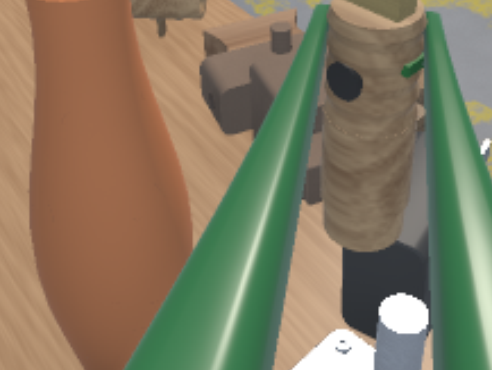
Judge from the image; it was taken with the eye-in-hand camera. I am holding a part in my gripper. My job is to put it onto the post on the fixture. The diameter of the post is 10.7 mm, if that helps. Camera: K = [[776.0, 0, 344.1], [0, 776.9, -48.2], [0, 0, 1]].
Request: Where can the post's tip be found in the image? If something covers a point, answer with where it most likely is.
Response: (404, 313)
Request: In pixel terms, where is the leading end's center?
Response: (363, 221)
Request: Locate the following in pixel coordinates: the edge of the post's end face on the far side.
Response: (405, 294)
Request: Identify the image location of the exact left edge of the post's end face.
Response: (379, 309)
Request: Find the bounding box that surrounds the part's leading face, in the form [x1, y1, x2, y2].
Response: [322, 193, 403, 252]
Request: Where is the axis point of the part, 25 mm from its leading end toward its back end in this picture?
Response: (369, 126)
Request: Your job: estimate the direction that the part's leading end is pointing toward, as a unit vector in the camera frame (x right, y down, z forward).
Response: [-0.04, 0.90, 0.43]
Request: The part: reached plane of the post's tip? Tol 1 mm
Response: no
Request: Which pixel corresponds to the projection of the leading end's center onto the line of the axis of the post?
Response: (414, 238)
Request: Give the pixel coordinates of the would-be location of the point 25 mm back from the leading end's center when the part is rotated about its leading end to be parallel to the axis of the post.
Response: (373, 121)
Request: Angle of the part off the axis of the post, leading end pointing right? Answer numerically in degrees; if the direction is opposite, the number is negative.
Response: 1
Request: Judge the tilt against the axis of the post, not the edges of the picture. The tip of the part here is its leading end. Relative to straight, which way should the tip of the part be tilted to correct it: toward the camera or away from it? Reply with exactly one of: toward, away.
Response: toward
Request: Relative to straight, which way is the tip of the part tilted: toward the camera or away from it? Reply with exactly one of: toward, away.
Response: away
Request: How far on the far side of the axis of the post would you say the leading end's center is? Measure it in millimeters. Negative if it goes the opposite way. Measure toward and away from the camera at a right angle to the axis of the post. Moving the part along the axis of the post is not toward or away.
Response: 2.7
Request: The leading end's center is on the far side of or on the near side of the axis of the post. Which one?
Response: far side
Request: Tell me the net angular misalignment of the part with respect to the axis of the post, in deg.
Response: 4
